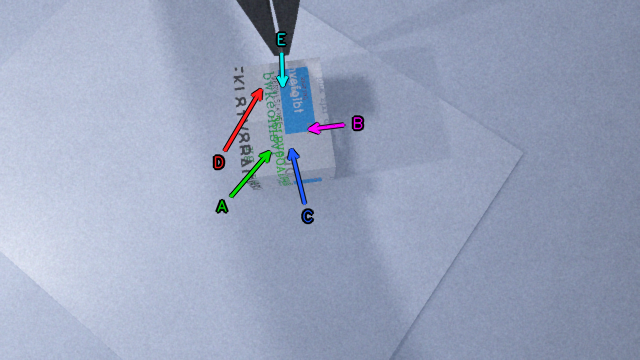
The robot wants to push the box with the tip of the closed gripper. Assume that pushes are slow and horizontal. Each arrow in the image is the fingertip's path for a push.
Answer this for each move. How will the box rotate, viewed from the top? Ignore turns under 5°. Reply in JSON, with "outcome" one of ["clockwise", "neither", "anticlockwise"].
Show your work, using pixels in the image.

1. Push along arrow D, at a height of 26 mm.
Center of mass: (285, 126)
Path: (225, 150) to (260, 90)
Looking along the push, its line passes 42 mm left of the center of mass.
Pushing on the left turns it clockwise.
Answer: {"outcome": "clockwise"}
